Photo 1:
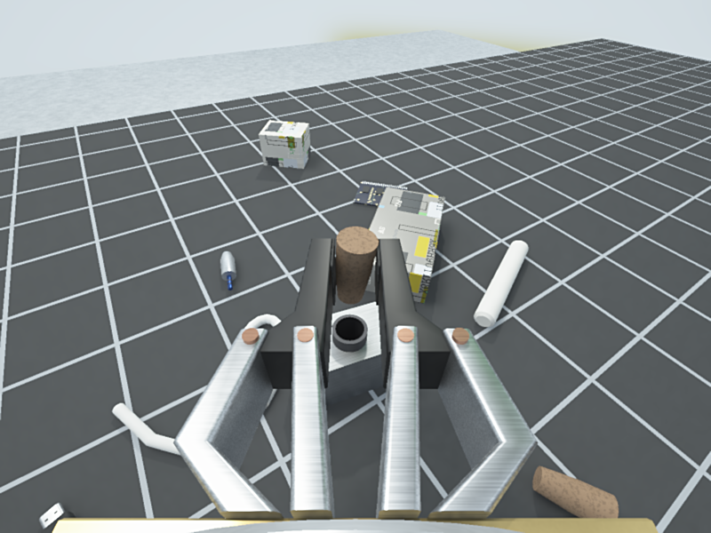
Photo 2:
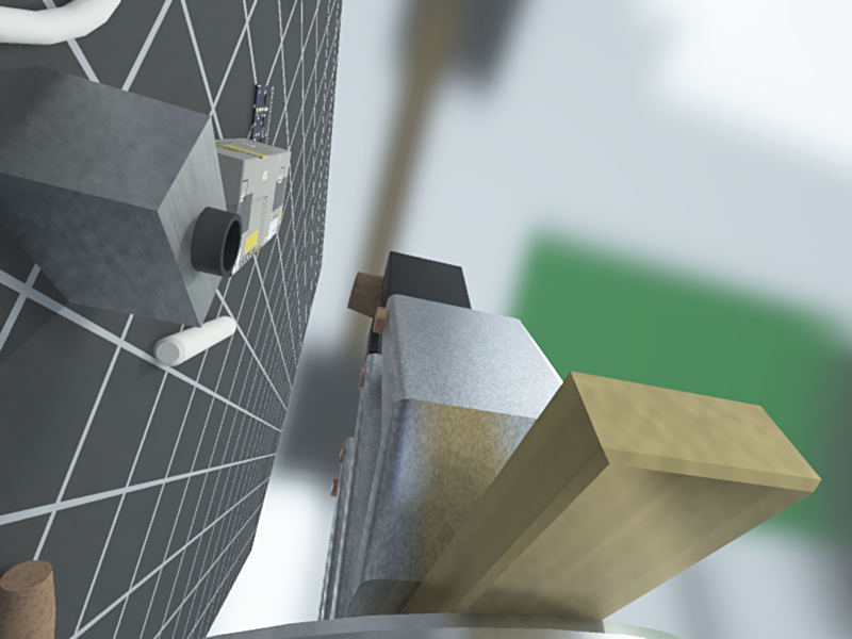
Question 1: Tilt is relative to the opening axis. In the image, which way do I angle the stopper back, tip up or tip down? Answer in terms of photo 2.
Tip down

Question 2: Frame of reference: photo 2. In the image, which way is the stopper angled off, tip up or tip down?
Tip up

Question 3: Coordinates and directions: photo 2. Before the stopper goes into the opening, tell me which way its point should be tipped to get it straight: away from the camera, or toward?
Away

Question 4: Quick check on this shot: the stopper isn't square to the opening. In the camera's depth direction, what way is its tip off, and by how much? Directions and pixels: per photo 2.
Toward the camera, 2°

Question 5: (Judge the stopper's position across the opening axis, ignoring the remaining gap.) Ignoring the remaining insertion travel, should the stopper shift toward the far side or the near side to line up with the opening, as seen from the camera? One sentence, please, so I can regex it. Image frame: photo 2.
It should shift toward the far side.

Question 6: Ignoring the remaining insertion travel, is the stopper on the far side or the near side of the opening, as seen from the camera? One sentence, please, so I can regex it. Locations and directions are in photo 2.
It is on the near side.

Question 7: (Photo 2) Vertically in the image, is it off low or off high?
Low
